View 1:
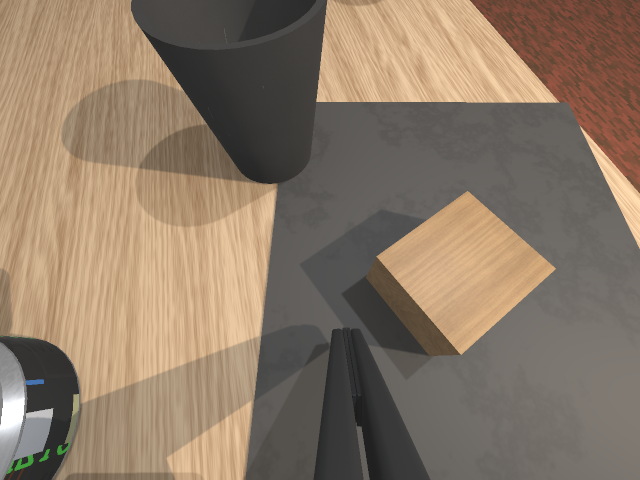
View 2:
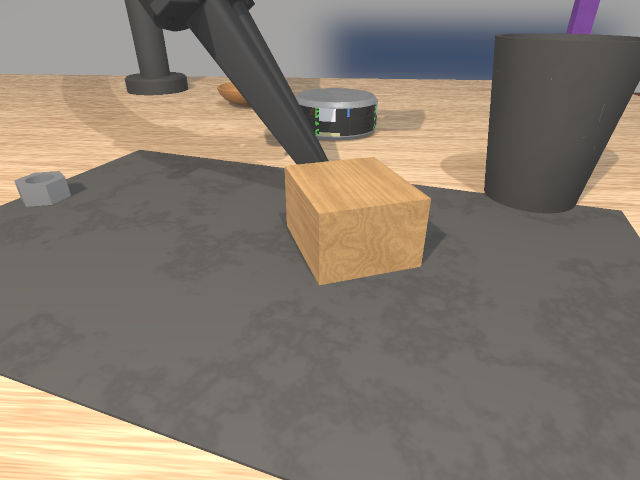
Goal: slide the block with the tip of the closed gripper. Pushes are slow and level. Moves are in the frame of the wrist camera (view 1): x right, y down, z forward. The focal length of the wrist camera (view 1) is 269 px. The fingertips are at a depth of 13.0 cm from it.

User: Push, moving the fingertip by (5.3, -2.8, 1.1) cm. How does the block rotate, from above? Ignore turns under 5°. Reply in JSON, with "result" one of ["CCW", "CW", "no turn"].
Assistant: {"result": "no turn"}

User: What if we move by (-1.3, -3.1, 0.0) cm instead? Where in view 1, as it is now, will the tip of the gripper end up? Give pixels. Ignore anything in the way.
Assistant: (319, 275)

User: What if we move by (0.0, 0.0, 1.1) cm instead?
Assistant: (344, 331)
